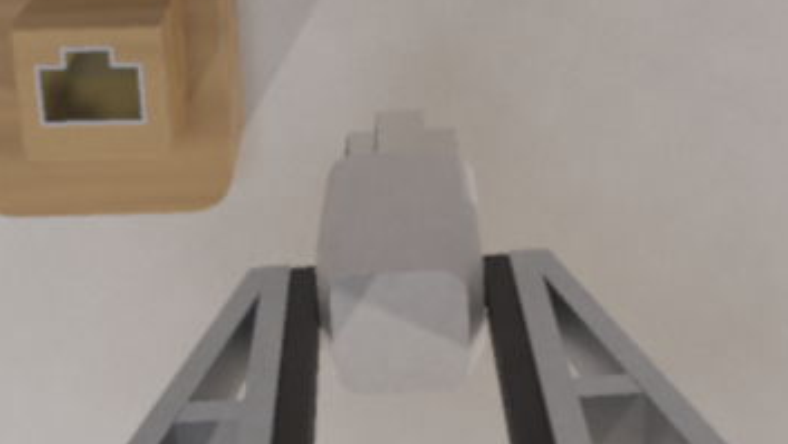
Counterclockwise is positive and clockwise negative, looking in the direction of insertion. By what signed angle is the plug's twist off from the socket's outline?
+2°
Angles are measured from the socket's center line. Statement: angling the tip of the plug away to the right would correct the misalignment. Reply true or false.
false
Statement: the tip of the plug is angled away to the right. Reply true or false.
true
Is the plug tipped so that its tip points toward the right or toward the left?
Its tip points toward the right.
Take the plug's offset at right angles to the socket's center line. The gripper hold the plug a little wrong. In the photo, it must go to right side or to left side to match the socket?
Left side
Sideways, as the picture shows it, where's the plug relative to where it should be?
Too far right
